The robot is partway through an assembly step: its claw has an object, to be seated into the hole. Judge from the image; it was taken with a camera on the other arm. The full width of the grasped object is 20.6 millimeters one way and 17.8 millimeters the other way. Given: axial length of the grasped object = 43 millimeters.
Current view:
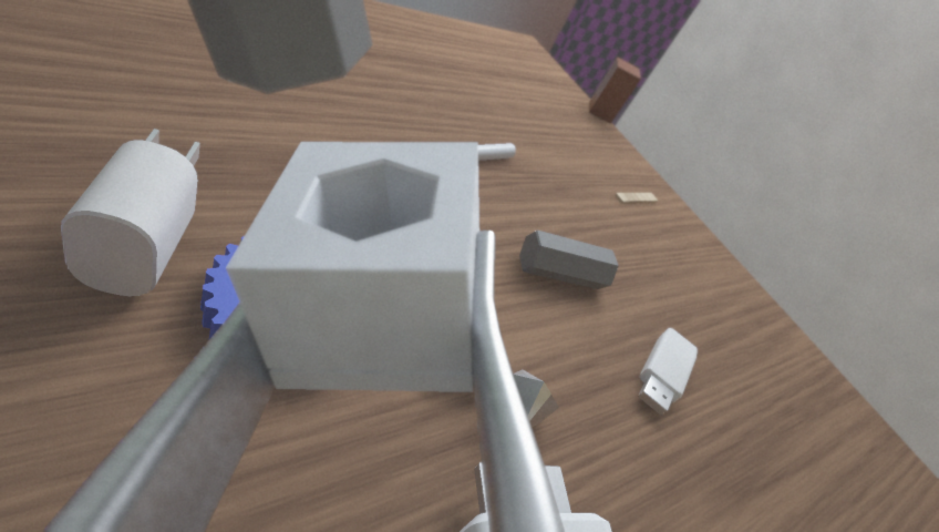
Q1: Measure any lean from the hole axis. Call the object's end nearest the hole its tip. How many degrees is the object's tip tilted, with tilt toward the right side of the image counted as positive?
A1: 4°
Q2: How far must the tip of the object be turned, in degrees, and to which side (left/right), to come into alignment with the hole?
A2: 4 degrees, left
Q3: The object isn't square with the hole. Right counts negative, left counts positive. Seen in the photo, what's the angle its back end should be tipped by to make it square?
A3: -4°
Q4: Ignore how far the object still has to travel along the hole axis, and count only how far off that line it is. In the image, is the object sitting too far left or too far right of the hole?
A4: Left
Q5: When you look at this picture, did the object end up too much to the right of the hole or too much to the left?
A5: left
